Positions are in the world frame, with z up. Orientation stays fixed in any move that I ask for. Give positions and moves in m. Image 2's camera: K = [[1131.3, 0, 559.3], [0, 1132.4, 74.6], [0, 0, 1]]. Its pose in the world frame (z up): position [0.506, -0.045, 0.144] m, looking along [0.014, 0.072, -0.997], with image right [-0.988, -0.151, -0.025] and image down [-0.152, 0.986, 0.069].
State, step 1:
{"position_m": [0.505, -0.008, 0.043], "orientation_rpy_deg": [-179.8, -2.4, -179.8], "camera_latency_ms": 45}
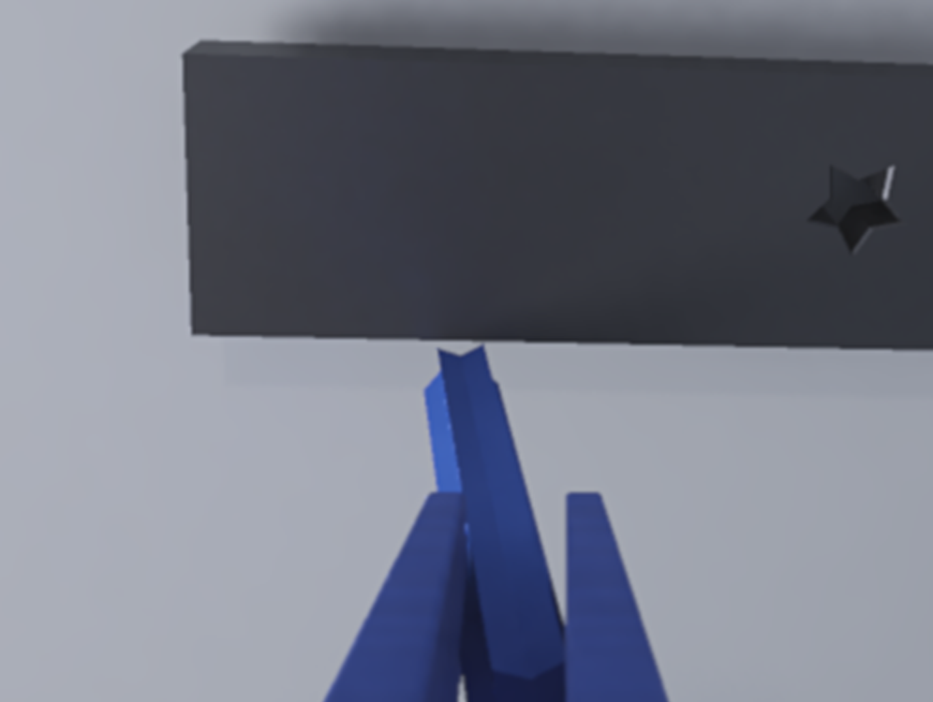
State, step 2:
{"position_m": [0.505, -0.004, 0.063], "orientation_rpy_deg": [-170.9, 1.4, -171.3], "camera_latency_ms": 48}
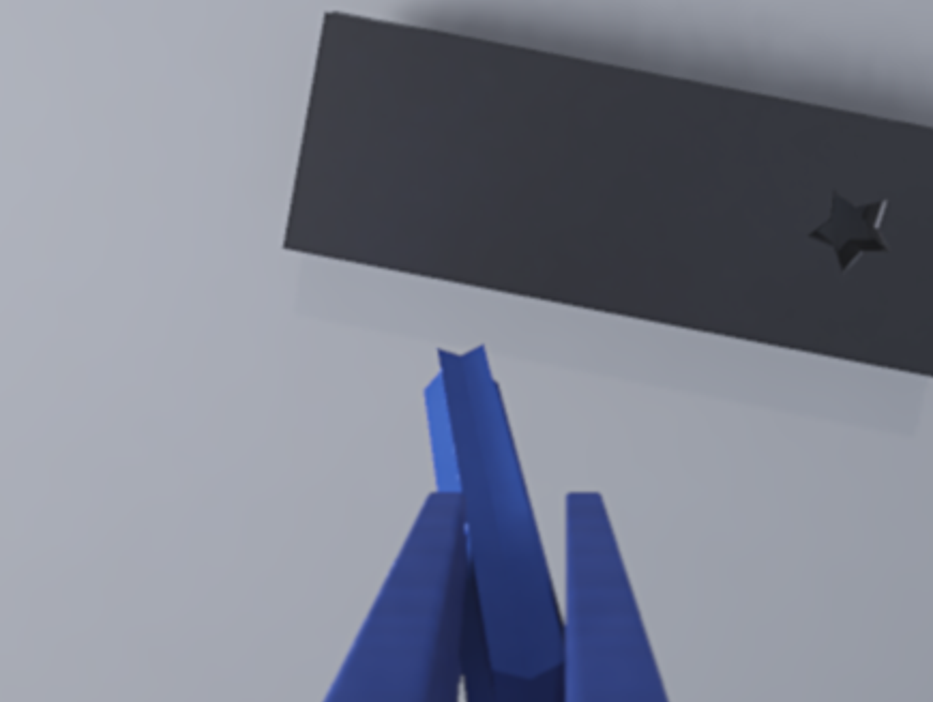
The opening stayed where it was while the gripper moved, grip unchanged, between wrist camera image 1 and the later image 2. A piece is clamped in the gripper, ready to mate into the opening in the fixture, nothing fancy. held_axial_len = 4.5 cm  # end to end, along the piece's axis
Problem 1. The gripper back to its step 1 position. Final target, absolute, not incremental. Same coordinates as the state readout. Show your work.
Now at [0.505, -0.004, 0.063]
Move by [0.000, -0.004, -0.020]
x: 0.505 + 0.000 = 0.505
y: -0.004 - 0.004 = -0.008
z: 0.063 - 0.020 = 0.043
Answer: [0.505, -0.008, 0.043]

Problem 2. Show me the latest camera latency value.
48 ms

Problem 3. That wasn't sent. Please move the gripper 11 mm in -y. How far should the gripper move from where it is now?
[0.000, -0.011, 0.000]
